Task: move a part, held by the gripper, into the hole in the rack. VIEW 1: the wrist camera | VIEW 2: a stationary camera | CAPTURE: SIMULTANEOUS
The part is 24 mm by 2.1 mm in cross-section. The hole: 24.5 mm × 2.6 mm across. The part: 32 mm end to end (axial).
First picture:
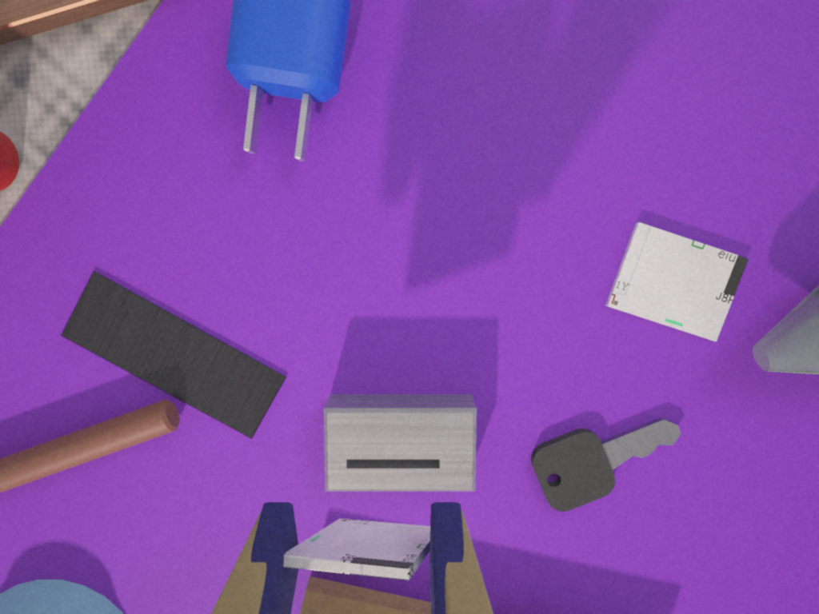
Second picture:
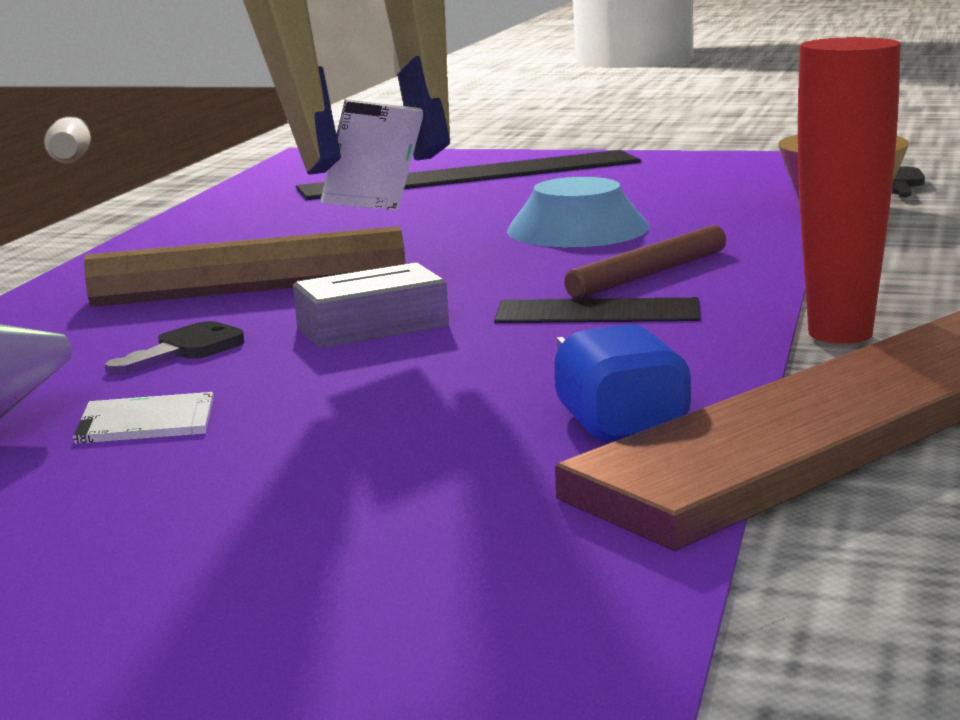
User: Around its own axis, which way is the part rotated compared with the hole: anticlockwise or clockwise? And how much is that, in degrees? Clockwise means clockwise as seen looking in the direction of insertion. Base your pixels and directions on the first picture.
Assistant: 0.0°

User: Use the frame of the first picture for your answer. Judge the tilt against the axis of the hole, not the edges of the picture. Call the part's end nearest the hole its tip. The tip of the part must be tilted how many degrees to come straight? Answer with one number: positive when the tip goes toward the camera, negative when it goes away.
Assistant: +14.4°

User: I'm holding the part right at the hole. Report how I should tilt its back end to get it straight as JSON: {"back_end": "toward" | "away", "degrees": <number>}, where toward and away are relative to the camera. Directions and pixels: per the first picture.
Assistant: {"back_end": "away", "degrees": 14.4}

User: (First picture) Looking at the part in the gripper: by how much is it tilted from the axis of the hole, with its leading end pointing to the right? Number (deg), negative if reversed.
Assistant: +13.9

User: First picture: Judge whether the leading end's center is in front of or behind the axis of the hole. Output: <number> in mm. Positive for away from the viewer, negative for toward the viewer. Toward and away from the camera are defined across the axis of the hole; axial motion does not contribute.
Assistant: +7.0
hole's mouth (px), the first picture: (393, 463)
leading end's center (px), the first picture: (389, 527)
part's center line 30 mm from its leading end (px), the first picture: (347, 564)
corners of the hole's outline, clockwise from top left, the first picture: (346, 459), (439, 459), (439, 468), (346, 468)
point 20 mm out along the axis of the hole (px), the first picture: (390, 498)
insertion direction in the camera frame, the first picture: [0.00, -0.12, 0.99]
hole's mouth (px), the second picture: (371, 276)
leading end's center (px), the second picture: (359, 205)
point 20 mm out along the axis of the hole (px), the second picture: (366, 210)
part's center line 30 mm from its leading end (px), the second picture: (383, 111)
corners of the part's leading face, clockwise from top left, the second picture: (320, 200), (395, 207), (398, 210), (322, 203)
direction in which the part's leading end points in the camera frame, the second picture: [-0.26, 0.85, 0.45]
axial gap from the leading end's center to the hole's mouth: 20.0 mm
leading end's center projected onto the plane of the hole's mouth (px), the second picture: (364, 270)
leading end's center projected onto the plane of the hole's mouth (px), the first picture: (391, 489)
